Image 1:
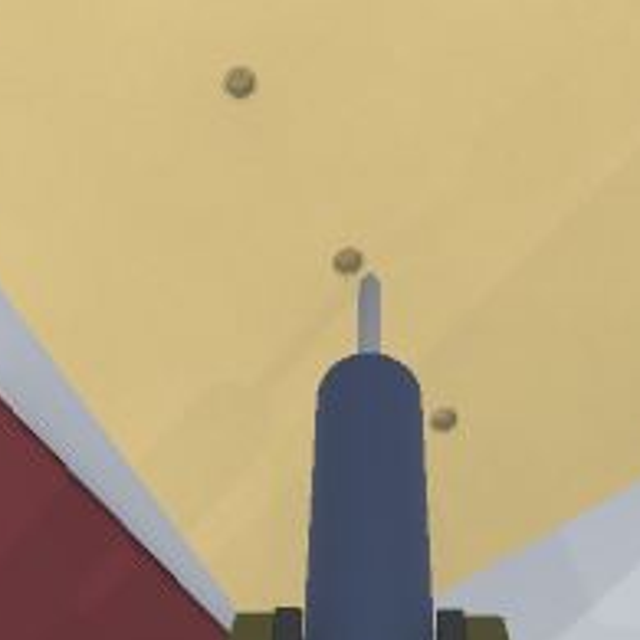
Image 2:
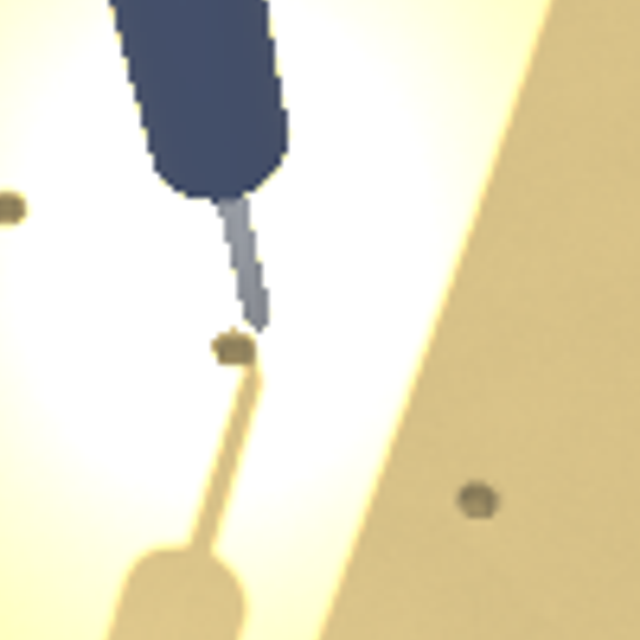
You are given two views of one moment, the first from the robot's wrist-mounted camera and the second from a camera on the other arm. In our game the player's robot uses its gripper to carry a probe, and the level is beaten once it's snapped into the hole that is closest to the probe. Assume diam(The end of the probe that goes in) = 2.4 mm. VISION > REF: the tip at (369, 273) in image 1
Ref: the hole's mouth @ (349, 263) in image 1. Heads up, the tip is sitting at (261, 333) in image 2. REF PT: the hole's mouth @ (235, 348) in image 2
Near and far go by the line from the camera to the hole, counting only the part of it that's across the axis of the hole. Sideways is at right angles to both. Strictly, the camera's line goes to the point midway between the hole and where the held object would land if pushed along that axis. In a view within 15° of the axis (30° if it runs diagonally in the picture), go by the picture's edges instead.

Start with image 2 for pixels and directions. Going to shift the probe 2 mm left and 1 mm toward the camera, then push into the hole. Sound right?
Not yet. Tilt the probe's rear end 8° right and 5° away from the camera, pivoting on its tip. Then make that move, and slide it straight in.
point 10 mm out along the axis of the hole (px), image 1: (363, 299)
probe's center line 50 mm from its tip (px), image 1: (369, 492)
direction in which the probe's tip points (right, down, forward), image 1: [-0.02, -0.51, 0.86]
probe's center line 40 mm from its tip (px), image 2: (206, 82)
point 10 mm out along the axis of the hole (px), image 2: (240, 285)
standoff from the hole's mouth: 2 mm
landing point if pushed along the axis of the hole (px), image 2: (260, 344)
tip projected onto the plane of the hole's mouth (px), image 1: (367, 267)
